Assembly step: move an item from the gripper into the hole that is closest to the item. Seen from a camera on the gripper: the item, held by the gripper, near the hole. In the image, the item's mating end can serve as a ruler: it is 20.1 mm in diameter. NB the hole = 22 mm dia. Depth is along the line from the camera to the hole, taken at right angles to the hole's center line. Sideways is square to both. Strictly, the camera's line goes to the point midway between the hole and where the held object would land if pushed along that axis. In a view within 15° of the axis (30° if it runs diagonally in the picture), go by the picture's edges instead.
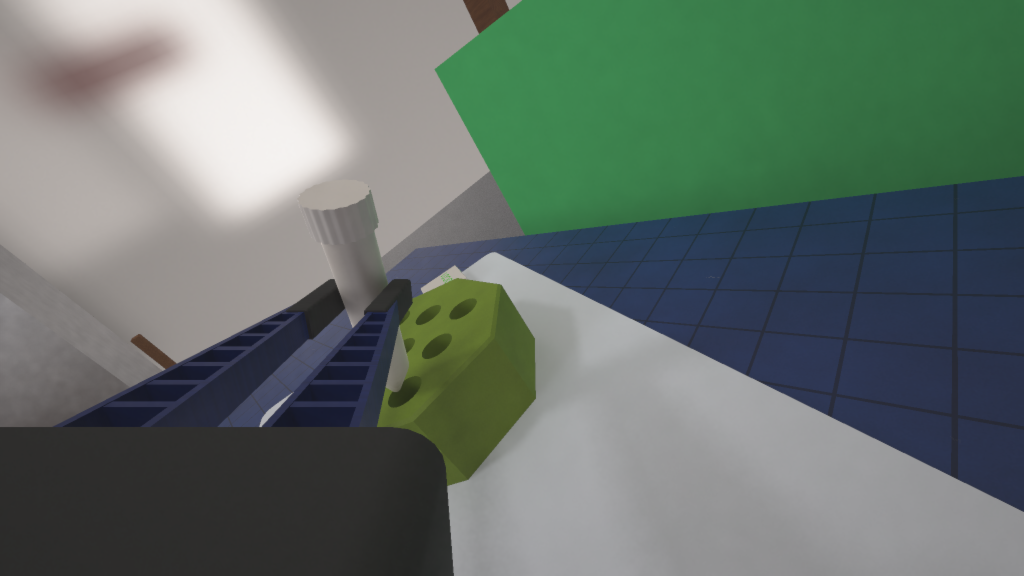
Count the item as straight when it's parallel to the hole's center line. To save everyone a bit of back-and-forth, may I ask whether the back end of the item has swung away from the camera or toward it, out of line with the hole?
Toward
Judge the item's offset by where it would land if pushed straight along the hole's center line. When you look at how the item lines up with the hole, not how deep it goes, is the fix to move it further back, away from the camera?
No
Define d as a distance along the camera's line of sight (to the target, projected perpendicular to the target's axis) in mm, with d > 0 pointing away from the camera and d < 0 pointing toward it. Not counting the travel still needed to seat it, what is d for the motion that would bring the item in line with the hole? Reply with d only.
-2.2
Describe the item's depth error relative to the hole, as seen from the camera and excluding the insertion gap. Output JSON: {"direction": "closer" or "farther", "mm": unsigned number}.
{"direction": "farther", "mm": 2.2}
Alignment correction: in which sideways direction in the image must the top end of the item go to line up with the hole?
Left
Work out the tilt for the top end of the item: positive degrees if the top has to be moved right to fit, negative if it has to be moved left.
-15°
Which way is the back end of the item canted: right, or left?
It's canted right.
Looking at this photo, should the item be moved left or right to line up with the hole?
It should be moved right.
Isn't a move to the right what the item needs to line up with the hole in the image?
Yes
